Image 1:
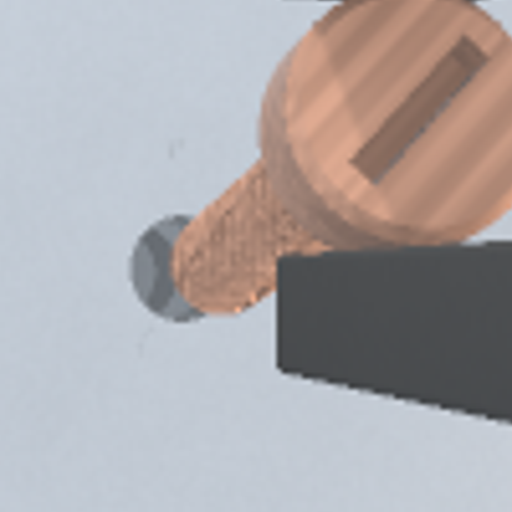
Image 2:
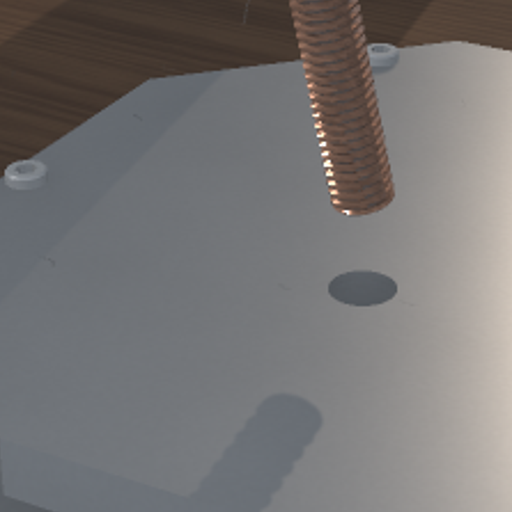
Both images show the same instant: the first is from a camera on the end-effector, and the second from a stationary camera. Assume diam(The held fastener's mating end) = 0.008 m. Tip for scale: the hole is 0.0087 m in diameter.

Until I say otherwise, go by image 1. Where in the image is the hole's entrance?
(181, 268)
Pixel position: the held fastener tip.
(219, 266)
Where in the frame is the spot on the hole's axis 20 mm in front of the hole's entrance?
(261, 264)
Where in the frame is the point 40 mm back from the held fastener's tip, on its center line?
(388, 134)
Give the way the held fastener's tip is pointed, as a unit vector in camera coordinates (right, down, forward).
[-0.15, 0.18, 0.97]
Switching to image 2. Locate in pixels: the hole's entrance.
(362, 288)
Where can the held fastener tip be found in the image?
(363, 199)
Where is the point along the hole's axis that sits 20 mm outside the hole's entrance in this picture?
(364, 143)
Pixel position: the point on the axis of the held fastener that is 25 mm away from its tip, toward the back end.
(326, 14)
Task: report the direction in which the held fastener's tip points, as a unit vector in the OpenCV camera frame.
[0.16, 0.88, 0.45]
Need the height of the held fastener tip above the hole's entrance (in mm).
12.9 mm
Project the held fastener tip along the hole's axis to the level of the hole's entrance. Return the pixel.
(362, 292)
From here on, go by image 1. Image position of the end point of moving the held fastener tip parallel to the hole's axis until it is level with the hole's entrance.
(170, 269)
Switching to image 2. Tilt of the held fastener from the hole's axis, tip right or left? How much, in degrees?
right, 10.3°
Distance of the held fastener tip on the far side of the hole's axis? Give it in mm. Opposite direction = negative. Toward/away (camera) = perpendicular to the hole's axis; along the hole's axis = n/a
-1.0
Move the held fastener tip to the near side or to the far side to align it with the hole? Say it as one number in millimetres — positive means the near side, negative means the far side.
-1.0
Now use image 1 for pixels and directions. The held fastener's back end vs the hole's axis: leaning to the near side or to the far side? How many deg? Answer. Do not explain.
near side, 2.7°
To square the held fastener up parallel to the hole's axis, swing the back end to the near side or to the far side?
far side
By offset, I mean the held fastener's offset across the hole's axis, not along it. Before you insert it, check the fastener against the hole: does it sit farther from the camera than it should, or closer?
Closer
